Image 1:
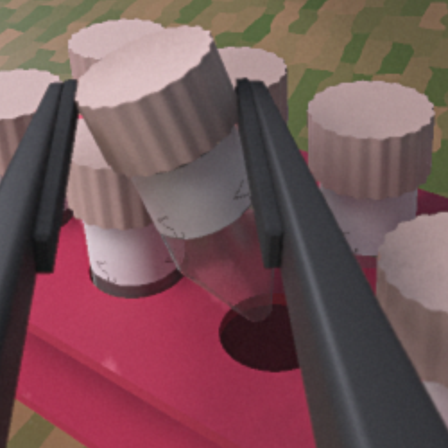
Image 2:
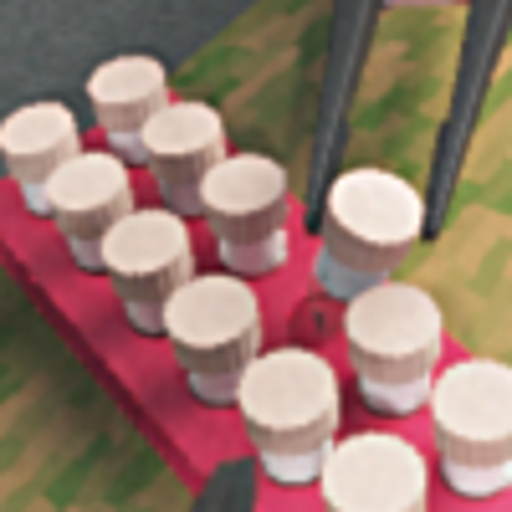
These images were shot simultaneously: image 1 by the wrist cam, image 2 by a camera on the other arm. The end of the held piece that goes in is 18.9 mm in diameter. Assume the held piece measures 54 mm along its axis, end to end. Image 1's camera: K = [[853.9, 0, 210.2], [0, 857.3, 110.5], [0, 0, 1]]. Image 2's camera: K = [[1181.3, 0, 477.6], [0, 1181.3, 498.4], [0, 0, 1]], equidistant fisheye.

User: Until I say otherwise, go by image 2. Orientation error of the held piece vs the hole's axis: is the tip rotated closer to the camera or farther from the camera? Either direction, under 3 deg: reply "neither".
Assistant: farther

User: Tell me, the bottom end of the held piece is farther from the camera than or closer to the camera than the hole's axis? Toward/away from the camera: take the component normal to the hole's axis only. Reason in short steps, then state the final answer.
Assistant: Image 2: tip at [326, 329], hole at [321, 319]
Image 1: tip at [259, 312], hole at [274, 330]
Let g be the gap along the axis, d the offset away from image 2's camera, and s the offset to the right in image 2
s ≈ 1.2 mm
In image 2 it looks -2.9 mm out along the axis: 0.65 g + 0.76 d = -2.9
In image 1 it looks 3.2 mm out along the axis: 0.74 g - 0.63 d - 0.24 s = 3.2
Solving: g = 0.8 mm, d = -4.5 mm
Final answer: closer

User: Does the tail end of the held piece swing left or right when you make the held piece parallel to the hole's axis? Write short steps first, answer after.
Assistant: Tip at [326, 329]
50 mm back along its center line: [373, 215]
If it were straight, that would be at [313, 201]
The difference has a component of 58.6 px right
At about 4.02 px/mm, that's 58.6 / 4.02 = 14.6 mm
Its tail end leans asin(14.6 / 50) = 17° that way, so its tip points left
Final answer: left
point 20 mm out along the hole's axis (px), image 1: [271, 239]
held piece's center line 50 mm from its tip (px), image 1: [150, 83]
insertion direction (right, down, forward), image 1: [0.06, 0.88, 0.47]
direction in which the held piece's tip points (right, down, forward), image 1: [0.37, 0.82, 0.44]
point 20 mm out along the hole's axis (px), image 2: [316, 272]
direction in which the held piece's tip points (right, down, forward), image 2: [-0.34, 0.46, 0.82]
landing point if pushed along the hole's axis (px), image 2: [326, 331]
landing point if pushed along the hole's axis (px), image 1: [259, 316]

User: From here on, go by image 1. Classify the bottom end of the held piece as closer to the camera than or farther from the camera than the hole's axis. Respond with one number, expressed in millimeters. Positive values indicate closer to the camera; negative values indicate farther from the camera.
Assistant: -3.9

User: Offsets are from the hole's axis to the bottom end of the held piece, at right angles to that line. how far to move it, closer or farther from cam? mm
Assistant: closer, 3.9 mm
